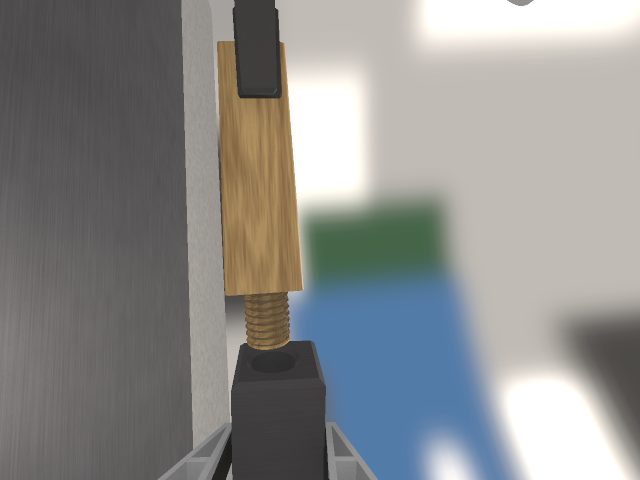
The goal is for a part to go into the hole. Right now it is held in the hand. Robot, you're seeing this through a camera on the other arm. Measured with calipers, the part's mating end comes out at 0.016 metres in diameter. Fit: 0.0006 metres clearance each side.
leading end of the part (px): [268, 340]
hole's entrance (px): [273, 358]
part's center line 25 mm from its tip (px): [265, 273]
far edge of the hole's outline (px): [273, 347]
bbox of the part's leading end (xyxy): [248, 332, 288, 349]
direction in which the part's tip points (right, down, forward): [0.03, 0.99, 0.14]
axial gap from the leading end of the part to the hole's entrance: 9.3 mm
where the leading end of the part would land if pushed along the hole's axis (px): [268, 364]

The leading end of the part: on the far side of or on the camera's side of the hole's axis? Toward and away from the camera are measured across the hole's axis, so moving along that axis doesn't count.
camera's side

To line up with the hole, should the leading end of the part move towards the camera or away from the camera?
away

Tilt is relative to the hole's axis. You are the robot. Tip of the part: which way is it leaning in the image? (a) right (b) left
a

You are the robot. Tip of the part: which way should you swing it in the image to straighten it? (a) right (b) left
b

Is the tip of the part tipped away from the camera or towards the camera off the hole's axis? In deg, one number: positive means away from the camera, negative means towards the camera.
-1.0

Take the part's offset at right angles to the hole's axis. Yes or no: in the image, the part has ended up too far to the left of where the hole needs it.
Yes
